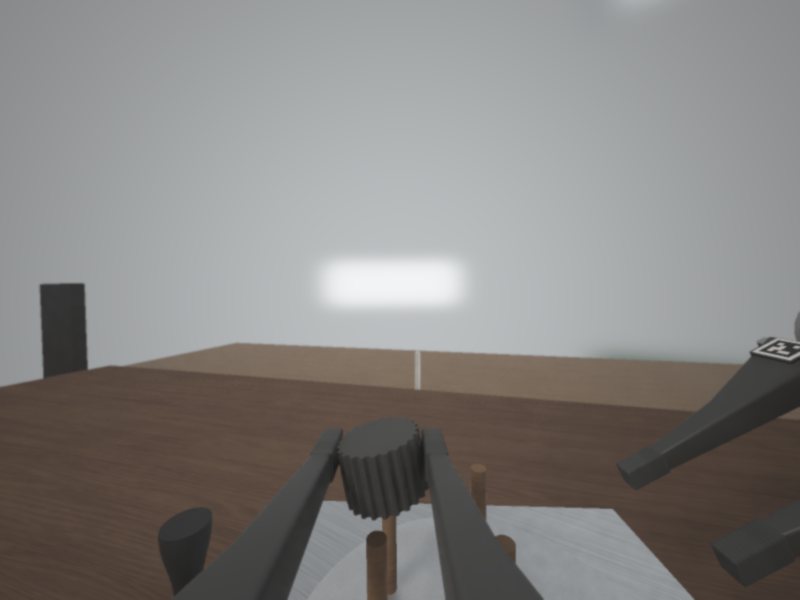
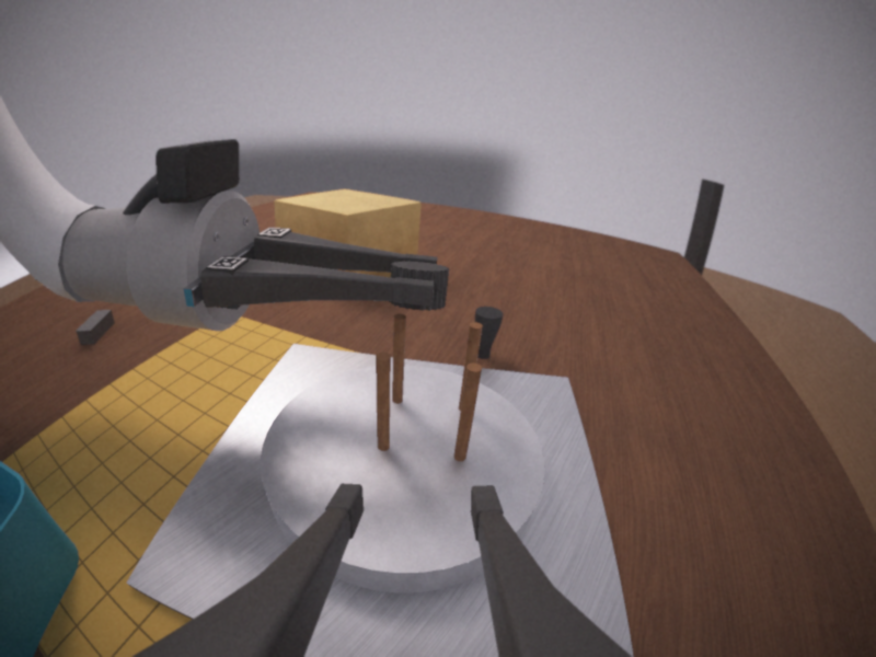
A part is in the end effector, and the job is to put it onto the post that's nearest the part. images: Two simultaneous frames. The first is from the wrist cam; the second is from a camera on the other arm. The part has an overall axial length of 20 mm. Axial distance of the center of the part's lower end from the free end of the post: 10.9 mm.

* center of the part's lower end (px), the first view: (388,488)
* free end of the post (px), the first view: (376,538)
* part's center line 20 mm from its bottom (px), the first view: (377,435)
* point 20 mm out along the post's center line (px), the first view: (375,480)
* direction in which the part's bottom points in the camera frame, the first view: [0.19, 0.98, 0.01]
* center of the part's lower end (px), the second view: (417,303)
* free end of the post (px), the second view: (400,316)
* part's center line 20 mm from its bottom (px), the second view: (420,266)
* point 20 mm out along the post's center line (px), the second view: (401,283)
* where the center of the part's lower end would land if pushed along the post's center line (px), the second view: (415,321)
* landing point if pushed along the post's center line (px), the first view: (388,517)
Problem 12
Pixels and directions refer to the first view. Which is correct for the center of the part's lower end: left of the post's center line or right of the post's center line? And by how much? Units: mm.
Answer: right, 4.4 mm
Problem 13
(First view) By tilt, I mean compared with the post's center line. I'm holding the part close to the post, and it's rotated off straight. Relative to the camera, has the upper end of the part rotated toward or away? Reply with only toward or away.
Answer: away
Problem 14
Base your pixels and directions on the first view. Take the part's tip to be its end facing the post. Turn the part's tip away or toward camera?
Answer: away
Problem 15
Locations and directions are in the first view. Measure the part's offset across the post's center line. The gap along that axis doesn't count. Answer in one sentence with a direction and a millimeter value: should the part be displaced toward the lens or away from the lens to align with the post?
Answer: It should be displaced 9.0 mm toward the lens.
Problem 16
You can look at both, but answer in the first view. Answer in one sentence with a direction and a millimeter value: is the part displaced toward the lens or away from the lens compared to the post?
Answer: It is displaced 9.0 mm away from the lens.
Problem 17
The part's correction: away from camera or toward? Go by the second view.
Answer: Away from the camera.
